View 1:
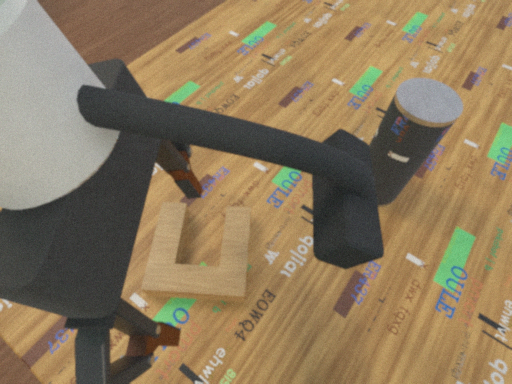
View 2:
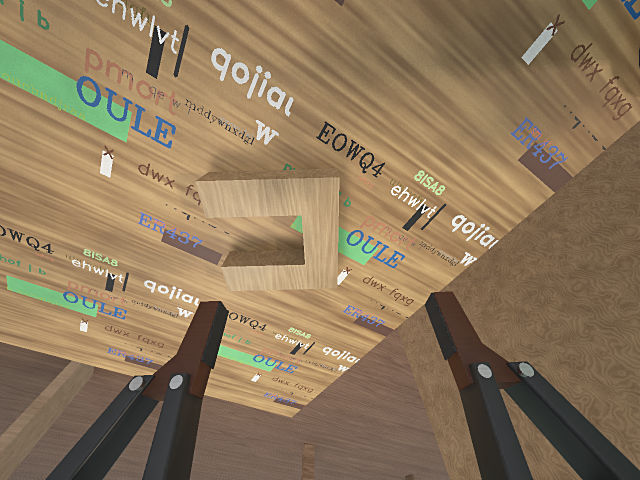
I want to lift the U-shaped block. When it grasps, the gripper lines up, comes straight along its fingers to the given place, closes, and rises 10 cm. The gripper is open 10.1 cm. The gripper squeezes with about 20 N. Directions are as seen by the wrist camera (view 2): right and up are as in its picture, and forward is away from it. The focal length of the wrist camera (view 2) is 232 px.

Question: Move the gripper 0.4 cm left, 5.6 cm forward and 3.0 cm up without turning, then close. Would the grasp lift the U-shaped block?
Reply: Yes.

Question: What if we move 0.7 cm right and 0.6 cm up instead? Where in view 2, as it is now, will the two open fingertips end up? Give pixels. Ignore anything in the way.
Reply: (238, 293) and (440, 285)

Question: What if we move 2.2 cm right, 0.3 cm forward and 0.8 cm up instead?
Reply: (271, 289) and (468, 281)

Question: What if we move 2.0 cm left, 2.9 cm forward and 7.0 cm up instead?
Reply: (211, 182) and (372, 174)

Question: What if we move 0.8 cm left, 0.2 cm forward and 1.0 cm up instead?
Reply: (211, 286) and (410, 278)
